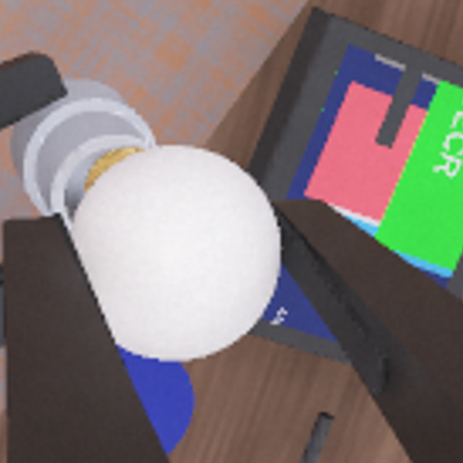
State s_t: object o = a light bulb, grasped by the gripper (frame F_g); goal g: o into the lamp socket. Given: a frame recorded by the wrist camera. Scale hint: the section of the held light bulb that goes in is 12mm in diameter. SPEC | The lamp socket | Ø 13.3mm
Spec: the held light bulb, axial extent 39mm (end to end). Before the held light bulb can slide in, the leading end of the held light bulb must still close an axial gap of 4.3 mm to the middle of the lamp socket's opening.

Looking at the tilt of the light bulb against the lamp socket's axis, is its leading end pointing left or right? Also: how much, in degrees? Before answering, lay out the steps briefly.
Leading end at (126, 188)
30 mm back along its center line: (181, 262)
If it were straight, that would be at (187, 268)
The difference has a component of 6.5 px left
At about 8.6 px/mm, that's 6.5 / 8.6 = 0.8 mm
Its rear end leans asin(0.8 / 30) = 2° that way, so its leading end points right
Answer: right, 2 degrees
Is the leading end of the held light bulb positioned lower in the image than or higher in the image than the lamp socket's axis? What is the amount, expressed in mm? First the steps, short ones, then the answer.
Leading end at (126, 188), lamp socket at (112, 195)
Gap along the axis ≈ 4.3 mm
Pushed straight in, it lands at (119, 179)
Its miss has a component of 16.2 px up in the image
Scale that way ≈ 7.17 px/mm
Offset = 16.2 / 7.17 = 2.3 mm
Answer: higher, 2.3 mm
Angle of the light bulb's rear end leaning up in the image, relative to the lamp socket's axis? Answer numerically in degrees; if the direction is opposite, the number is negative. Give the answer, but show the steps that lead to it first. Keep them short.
Leading end at (126, 188)
30 mm back along its center line: (181, 262)
If it were straight, that would be at (187, 268)
The difference has a component of 6.3 px up in the image
At about 8.43 px/mm, that's 6.3 / 8.43 = 0.7 mm
Its rear end leans asin(0.7 / 30) = 1° that way, so its leading end points down in the image
Answer: +1
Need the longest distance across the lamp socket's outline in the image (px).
99 px
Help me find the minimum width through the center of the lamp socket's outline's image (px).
91 px
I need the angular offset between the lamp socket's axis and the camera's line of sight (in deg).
22 degrees
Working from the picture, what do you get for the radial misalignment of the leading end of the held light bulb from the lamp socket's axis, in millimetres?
2.4 mm
